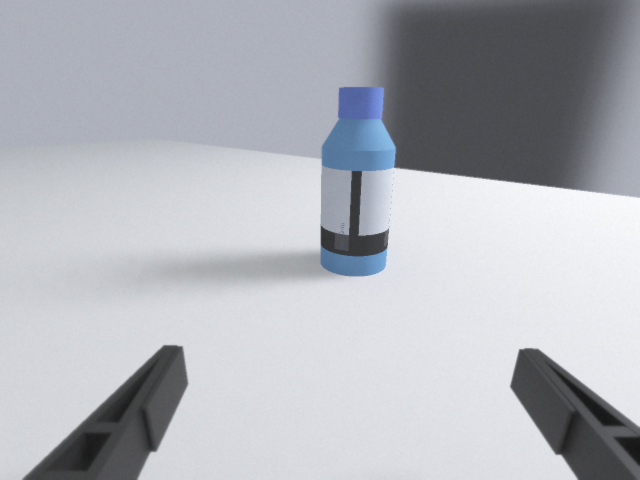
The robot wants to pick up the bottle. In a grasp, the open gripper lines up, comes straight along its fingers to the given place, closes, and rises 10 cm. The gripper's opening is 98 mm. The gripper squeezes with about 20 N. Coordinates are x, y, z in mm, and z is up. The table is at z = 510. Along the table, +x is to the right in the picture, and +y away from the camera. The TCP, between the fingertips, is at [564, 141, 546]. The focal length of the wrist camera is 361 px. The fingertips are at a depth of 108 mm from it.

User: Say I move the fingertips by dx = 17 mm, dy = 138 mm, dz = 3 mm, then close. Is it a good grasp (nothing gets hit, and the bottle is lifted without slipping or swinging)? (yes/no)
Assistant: no

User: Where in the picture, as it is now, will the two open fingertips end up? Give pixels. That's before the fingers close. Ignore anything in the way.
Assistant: [284, 219] and [434, 221]
